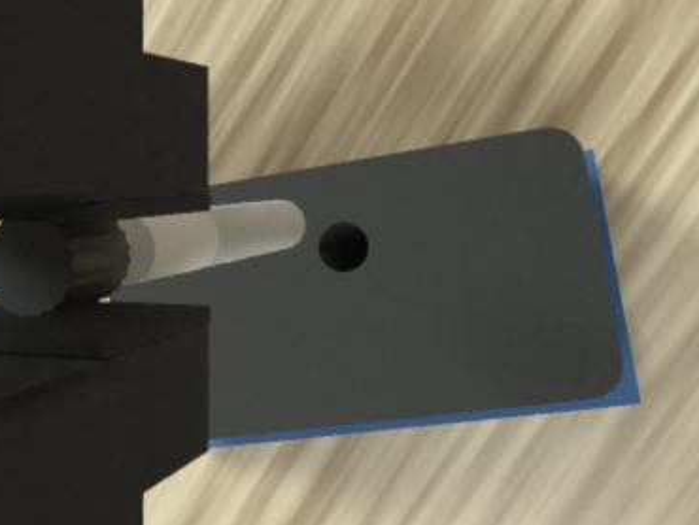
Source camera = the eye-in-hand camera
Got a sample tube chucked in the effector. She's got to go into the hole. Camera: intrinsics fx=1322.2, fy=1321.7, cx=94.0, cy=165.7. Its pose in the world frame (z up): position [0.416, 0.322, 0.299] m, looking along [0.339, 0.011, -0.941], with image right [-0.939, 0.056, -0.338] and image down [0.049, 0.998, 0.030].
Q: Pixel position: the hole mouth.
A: [343, 247]
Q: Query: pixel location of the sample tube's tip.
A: [282, 224]
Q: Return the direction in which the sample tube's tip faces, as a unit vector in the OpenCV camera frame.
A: [0.39, 0.00, 0.92]
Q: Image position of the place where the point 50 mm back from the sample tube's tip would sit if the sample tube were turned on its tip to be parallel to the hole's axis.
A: [192, 180]
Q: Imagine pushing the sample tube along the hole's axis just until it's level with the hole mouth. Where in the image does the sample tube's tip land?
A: [327, 245]
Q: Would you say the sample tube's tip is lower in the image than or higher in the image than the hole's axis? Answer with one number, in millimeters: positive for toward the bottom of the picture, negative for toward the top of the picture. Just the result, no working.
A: -0.3
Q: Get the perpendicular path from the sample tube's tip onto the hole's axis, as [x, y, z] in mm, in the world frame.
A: [-3.1, 0.3, 0.1]
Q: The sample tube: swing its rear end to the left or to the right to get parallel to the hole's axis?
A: right
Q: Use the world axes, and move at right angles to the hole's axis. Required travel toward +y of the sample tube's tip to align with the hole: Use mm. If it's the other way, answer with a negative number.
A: 0.3
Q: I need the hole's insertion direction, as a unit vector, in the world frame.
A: [-0.02, 0.18, -0.98]
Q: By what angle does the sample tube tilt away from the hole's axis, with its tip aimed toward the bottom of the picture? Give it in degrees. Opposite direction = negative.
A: -9
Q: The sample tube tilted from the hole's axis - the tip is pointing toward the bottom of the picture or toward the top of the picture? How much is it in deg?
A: up, 9°
